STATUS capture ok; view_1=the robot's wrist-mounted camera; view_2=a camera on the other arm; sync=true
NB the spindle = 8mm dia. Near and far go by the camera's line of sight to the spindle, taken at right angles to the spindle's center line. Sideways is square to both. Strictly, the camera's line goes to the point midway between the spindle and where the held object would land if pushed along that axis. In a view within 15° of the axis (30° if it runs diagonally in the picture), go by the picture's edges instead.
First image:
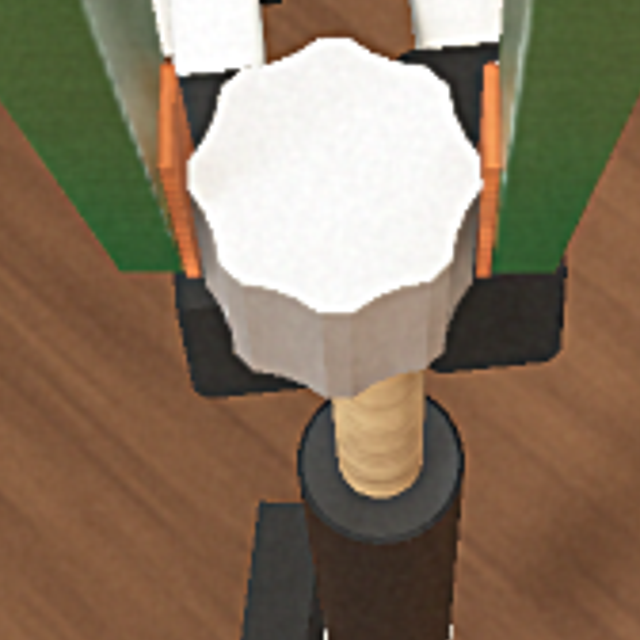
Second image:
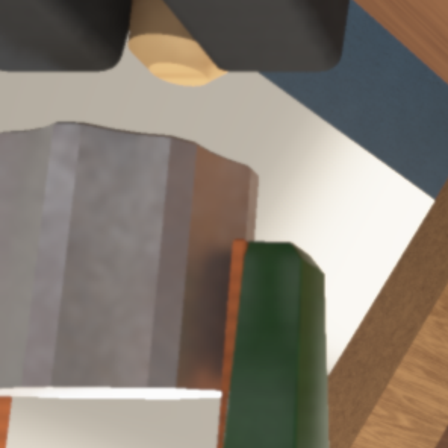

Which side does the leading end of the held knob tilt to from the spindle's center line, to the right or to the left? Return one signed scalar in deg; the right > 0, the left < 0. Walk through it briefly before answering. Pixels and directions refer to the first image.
Leading end at [338, 273]
10 mm back along its center line: [337, 225]
If it were straight, that would be at [335, 228]
The difference has a component of 2.0 px to the right
At about 14.35 px/mm, that's 2.0 / 14.35 = 0.1 mm
Its rear end leans asin(0.1 / 10) = 1° that way, so its leading end points to the left
So: -1
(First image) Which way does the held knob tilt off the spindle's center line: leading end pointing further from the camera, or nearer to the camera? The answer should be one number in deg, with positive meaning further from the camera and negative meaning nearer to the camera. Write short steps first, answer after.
Leading end at [338, 273]
10 mm back along its center line: [337, 225]
If it were straight, that would be at [335, 228]
The difference has a component of 3.2 px further from the camera
At about 13.59 px/mm, that's 3.2 / 13.59 = 0.2 mm
Its rear end leans asin(0.2 / 10) = 1° that way, so its leading end points nearer to the camera
So: -1
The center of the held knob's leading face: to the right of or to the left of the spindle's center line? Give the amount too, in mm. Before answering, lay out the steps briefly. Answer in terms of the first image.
Leading end at [338, 273], spindle at [374, 309]
Gap along the axis ≈ 8.6 mm
Pushed straight on, it lands at [341, 308]
Its miss has a component of 32.7 px to the left
Scale that way ≈ 13.04 px/mm
Offset = 32.7 / 13.04 = 2.5 mm
So: 2.5 mm left
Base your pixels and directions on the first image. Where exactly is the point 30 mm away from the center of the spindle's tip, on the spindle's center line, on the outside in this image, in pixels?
[369, 172]
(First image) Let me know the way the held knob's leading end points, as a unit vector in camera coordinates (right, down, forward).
[-0.01, 0.27, 0.96]
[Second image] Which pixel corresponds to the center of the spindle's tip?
[179, 74]
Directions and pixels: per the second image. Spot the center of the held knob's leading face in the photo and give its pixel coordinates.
[139, 166]
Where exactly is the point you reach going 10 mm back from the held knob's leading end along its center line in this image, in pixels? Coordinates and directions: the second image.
[127, 279]
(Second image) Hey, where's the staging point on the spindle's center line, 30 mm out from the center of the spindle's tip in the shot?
[146, 415]
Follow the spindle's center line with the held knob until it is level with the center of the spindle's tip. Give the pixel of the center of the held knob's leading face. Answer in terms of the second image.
[148, 73]
